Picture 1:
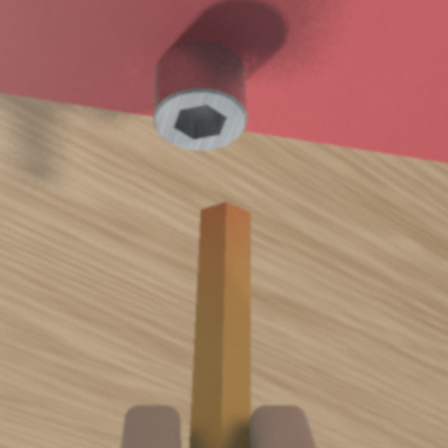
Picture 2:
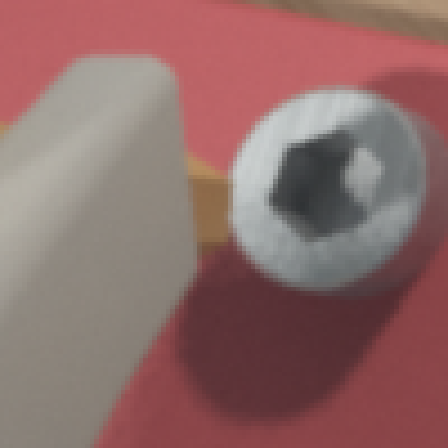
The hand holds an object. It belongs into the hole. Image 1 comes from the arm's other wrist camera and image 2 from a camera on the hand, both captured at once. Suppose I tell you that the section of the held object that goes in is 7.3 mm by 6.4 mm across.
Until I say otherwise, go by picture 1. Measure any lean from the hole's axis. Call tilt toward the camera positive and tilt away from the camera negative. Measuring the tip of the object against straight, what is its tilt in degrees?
-4°
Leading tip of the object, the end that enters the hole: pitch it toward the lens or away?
Toward the lens
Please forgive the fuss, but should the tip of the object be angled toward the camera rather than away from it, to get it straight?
Yes
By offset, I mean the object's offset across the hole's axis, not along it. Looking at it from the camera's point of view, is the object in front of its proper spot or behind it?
front
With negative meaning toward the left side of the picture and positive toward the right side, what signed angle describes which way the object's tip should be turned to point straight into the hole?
-2°
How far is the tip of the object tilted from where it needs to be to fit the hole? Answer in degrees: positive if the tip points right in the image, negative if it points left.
+2°
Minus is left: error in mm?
3.2 mm
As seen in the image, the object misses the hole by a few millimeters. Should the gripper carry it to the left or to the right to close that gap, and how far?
To the left, 3.2 mm
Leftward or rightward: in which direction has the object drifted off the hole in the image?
Rightward
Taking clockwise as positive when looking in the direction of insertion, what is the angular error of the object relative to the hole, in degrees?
-12°
